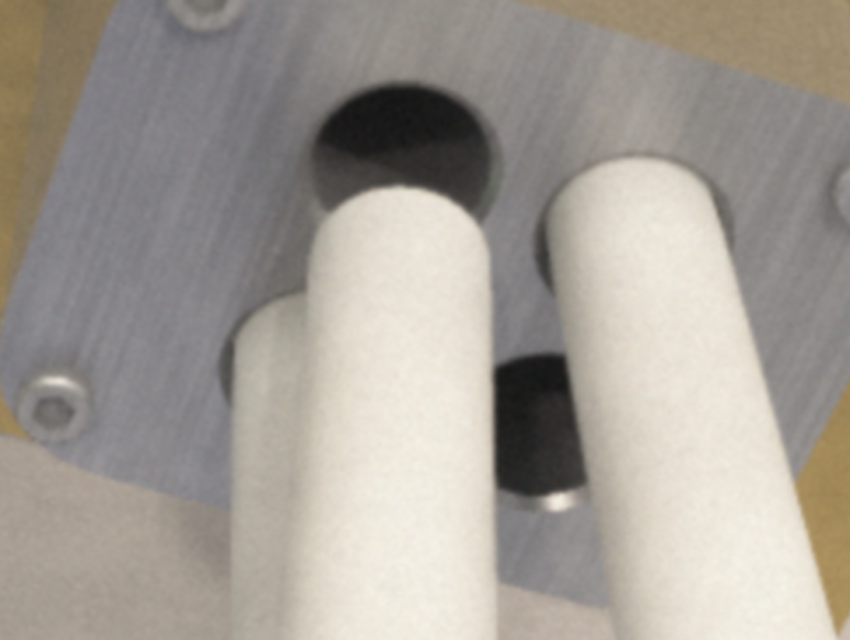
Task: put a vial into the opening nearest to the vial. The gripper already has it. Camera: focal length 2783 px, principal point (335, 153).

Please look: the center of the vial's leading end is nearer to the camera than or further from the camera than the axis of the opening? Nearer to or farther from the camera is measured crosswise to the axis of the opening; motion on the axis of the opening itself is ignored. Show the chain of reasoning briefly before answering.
Tip at (400, 257), opening at (401, 171)
Gap along the axis ≈ 6.4 mm
Pushed straight in, it lands at (395, 209)
Its miss has a component of 37.4 px further from the camera
Scale that way ≈ 12.4 px/mm
Offset = 37.4 / 12.4 = 3.0 mm
Answer: further
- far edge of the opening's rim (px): (407, 248)
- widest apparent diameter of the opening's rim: 183 px
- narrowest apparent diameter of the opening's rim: 157 px
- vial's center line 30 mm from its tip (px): (390, 528)
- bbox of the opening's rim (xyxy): [309, 91, 492, 249]
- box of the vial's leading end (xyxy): [319, 188, 480, 325]
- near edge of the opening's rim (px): (394, 91)
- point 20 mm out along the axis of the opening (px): (415, 330)
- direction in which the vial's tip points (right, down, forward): [0.04, -0.49, 0.87]
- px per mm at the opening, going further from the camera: 12.5
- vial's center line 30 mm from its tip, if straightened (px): (423, 528)
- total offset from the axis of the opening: 3.1 mm
